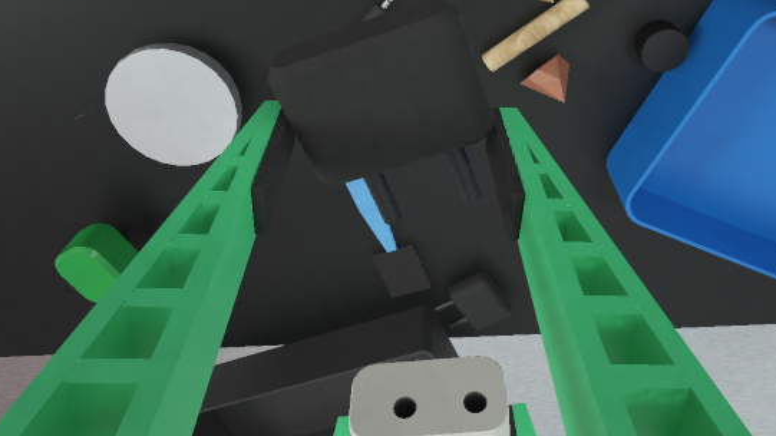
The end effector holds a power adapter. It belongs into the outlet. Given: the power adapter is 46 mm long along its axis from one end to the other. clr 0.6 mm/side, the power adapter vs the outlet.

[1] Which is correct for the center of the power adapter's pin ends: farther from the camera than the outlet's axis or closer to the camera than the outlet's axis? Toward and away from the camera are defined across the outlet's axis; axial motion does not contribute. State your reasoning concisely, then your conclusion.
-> Tip at (432, 208), outlet at (440, 404)
Gap along the axis ≈ 62.7 mm
Pushed straight in, it lands at (451, 390)
Its miss has a component of 13.0 px farther from the camera
Scale that way ≈ 3.33 px/mm
Offset = 13.0 / 3.33 = 3.9 mm
So: farther

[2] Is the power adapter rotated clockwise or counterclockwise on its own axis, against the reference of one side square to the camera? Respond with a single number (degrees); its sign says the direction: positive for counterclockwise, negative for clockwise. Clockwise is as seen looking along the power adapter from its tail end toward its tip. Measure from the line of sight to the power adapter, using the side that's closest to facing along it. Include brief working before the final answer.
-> Across its tip, its midline runs from (385, 222) to (481, 193)
Square to the camera, that would run from (386, 228) to (478, 187)
So it's rolled about 12° clockwise
So: -12

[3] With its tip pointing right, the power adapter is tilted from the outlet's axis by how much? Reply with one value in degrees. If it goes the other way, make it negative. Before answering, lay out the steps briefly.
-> Tip at (432, 208)
30 mm back along its center line: (386, 99)
If it were straight, that would be at (420, 91)
The difference has a component of 34.6 px left
At about 4.84 px/mm, that's 34.6 / 4.84 = 7.1 mm
Its tail end leans asin(7.1 / 30) = 14° that way, so its tip points right
So: 14

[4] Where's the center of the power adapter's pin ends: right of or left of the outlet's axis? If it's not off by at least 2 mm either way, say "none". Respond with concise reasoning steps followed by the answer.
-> Tip at (432, 208), outlet at (440, 404)
Gap along the axis ≈ 62.7 mm
Pushed straight in, it lands at (451, 390)
Its miss has a component of 13.4 px right
Scale that way ≈ 3.67 px/mm
Offset = 13.4 / 3.67 = 3.7 mm
So: right

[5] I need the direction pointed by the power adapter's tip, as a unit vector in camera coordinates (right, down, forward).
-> [0.33, 0.84, 0.44]

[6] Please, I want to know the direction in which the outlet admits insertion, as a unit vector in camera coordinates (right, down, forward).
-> [0.09, 0.89, 0.45]

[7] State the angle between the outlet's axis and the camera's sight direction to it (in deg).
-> 36°
